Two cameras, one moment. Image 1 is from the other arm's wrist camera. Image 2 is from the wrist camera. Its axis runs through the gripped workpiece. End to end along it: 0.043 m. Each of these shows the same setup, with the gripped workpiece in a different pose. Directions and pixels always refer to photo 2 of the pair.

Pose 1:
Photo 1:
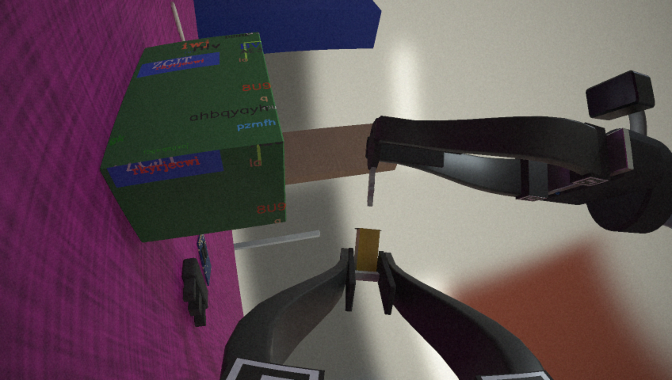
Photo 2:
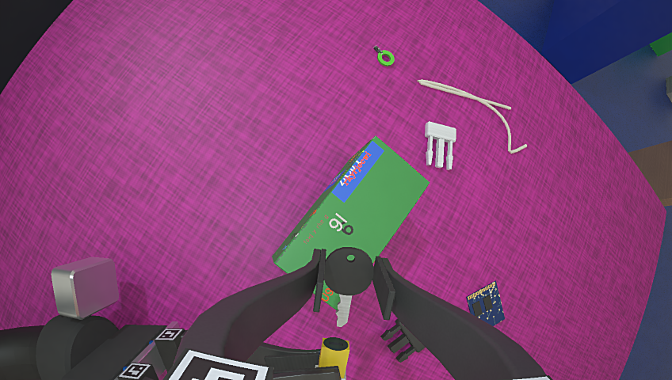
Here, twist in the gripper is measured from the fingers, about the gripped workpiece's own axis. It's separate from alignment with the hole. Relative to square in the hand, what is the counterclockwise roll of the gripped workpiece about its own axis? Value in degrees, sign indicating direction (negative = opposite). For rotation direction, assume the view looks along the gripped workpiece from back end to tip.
0
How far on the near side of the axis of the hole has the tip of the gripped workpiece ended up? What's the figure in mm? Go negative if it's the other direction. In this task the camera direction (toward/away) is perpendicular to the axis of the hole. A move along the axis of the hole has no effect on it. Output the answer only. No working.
0
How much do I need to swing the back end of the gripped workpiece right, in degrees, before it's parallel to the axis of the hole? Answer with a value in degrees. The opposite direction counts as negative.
0
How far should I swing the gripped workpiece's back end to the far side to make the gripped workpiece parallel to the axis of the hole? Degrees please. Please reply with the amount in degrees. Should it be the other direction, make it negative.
0
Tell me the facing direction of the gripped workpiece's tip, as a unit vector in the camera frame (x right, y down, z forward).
[-0.14, 0.98, 0.12]

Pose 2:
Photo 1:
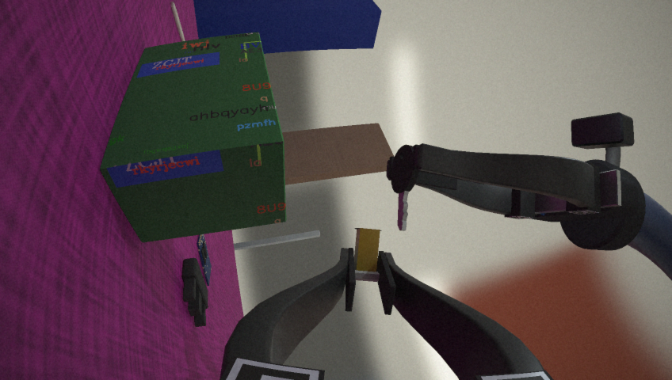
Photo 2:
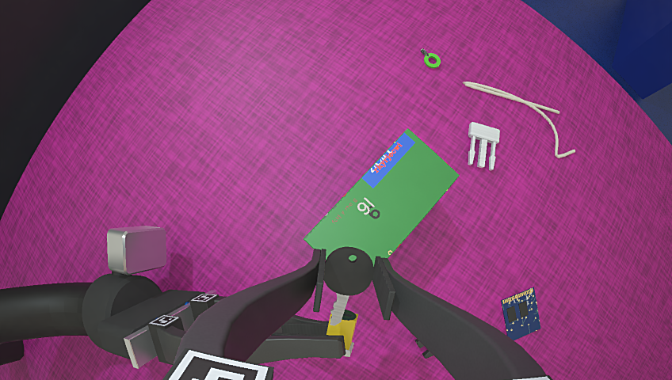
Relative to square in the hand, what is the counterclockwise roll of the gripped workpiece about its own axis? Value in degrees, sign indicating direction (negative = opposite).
0
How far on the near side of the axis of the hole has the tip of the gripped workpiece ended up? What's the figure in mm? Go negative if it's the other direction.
16
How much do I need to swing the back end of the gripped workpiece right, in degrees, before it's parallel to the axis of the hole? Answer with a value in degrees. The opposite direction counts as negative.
-5
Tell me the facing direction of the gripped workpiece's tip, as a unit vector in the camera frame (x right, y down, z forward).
[-0.26, 0.96, 0.12]

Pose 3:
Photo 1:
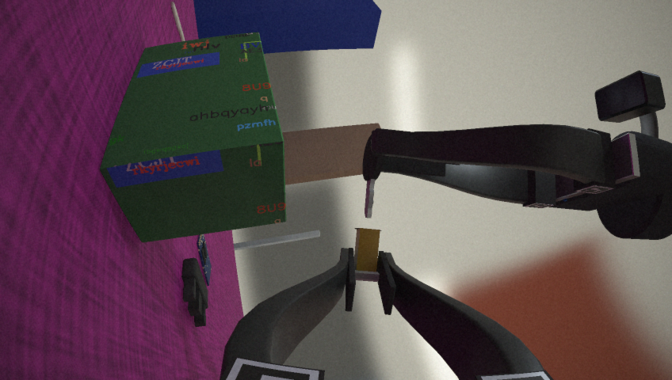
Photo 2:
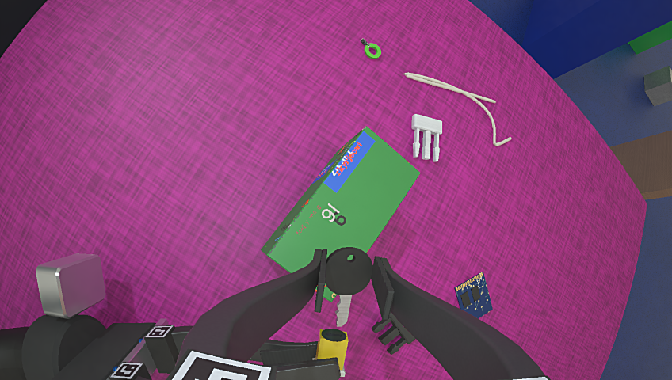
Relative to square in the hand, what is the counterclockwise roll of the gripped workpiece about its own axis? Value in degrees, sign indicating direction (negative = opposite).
14
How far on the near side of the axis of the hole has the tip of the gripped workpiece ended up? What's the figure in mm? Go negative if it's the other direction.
0
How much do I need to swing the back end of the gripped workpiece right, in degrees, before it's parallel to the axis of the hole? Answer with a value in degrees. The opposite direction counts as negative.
0
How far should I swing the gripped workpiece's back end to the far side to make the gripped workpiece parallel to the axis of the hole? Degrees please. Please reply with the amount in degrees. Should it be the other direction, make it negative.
0
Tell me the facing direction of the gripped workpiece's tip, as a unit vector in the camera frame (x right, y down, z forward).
[-0.14, 0.98, 0.12]
